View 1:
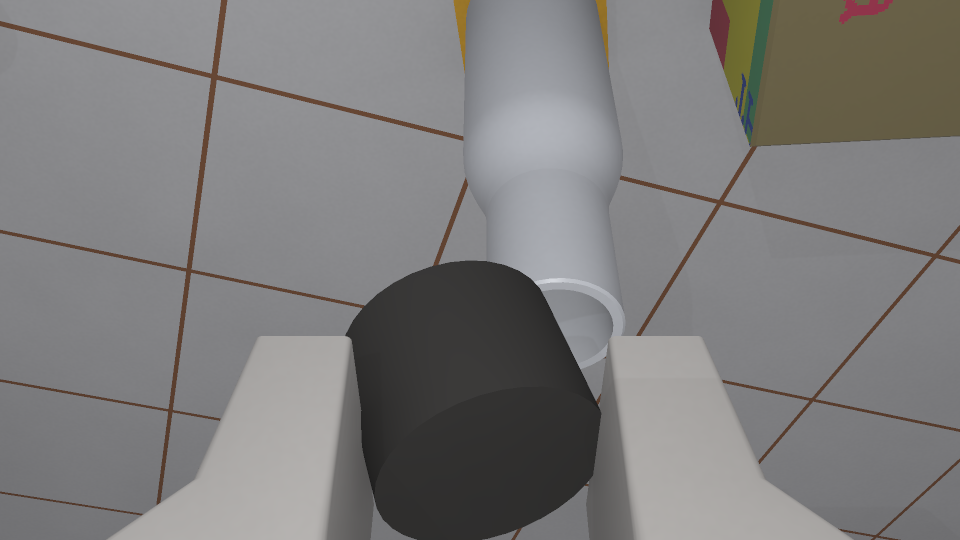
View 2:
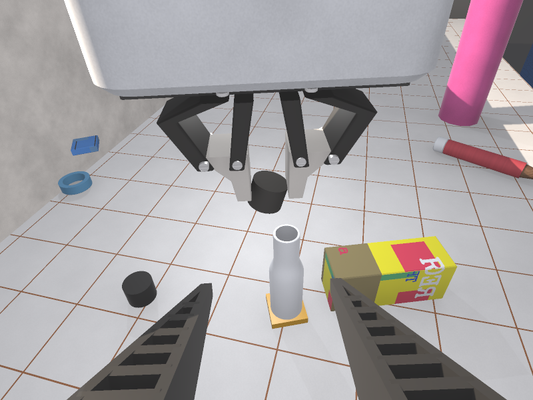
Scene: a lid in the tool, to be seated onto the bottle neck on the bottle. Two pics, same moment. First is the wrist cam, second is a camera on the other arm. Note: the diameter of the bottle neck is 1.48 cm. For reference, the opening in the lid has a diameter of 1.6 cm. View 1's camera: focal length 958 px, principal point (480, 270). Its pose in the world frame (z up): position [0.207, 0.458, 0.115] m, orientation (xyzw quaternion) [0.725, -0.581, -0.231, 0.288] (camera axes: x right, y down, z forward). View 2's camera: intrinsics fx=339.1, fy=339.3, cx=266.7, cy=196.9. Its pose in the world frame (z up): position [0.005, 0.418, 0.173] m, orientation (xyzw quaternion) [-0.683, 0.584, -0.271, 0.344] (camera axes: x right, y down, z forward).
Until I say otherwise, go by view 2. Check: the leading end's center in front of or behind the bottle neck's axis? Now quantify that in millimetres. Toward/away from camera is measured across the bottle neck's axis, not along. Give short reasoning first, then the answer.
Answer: View 2: leading end at (264, 202), bottle neck at (286, 233)
View 1: leading end at (446, 340), bottle neck at (556, 329)
Let g be the gap along the axis, d the offset away from view 2's camera, and s the offset to the right in view 2
s ≈ -11.7 mm
In view 2 it looks 16.4 mm out along the axis: 0.72 g + 0.7 d + 0.03 s = 16.4
In view 1 it looks 0.2 mm out along the axis: 0.73 g - 0.67 d + 0.11 s = 0.2
Solving: g = 12.3 mm, d = 11.2 mm
So: Behind, 11.2 mm
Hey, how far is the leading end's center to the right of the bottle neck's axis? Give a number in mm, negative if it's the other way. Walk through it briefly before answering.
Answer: Leading end at (264, 202), bottle neck at (286, 233)
Gap along the axis ≈ 12.4 mm
Pushed straight on, it lands at (265, 219)
Its miss has a component of 21.2 px to the left
Scale that way ≈ 1.82 px/mm
Offset = 21.2 / 1.82 = 11.6 mm
So: -11.6
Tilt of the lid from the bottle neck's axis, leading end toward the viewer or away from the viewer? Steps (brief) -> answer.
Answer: Leading end at (264, 202)
10 mm back along its center line: (268, 187)
If it were straight, that would be at (263, 187)
The difference has a component of 0.3 px away from the viewer
At about 1.13 px/mm, that's 0.3 / 1.13 = 0.3 mm
Its rear end leans asin(0.3 / 10) = 2° that way, so its leading end points toward the viewer
So: Toward
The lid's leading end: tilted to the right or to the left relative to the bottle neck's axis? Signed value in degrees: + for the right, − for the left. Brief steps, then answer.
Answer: Leading end at (264, 202)
10 mm back along its center line: (268, 187)
If it were straight, that would be at (263, 187)
The difference has a component of 5.3 px to the right
At about 1.91 px/mm, that's 5.3 / 1.91 = 2.8 mm
Its rear end leans asin(2.8 / 10) = 16° that way, so its leading end points to the left
So: -16
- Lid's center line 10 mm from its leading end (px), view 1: (478, 426)
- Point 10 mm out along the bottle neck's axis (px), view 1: (562, 403)
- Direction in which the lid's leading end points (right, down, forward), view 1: [-0.28, -0.65, 0.71]
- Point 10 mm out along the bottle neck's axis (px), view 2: (286, 219)
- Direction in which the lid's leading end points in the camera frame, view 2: [-0.25, 0.78, 0.57]
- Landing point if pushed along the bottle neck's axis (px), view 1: (449, 246)
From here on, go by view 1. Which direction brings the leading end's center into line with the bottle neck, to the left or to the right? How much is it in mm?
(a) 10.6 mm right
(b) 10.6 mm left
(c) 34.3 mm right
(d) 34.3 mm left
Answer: a
